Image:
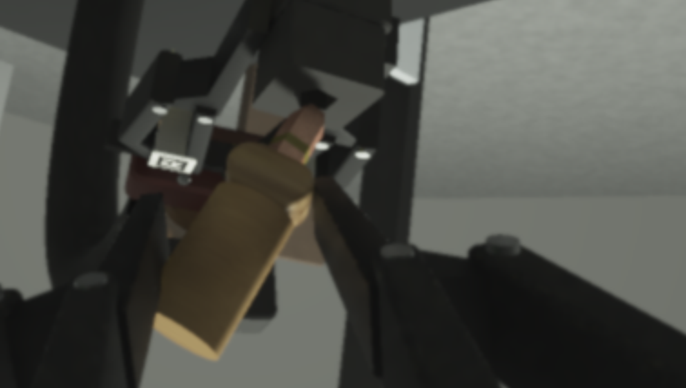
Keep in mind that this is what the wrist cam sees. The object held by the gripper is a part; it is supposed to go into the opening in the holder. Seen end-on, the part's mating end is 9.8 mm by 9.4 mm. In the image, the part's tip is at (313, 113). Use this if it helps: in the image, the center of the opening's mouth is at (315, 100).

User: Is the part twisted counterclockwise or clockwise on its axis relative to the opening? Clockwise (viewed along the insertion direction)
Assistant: Counterclockwise
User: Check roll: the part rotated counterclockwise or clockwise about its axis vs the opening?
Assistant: Counterclockwise
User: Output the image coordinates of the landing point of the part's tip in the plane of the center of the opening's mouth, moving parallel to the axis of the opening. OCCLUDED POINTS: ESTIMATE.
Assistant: (314, 99)
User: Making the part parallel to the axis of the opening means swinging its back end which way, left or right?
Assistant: Right
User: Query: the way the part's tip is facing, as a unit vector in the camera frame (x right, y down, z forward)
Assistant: [0.50, -0.72, 0.48]
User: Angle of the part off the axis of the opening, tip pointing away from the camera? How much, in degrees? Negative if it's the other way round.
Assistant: 11
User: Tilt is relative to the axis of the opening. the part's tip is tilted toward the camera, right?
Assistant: no
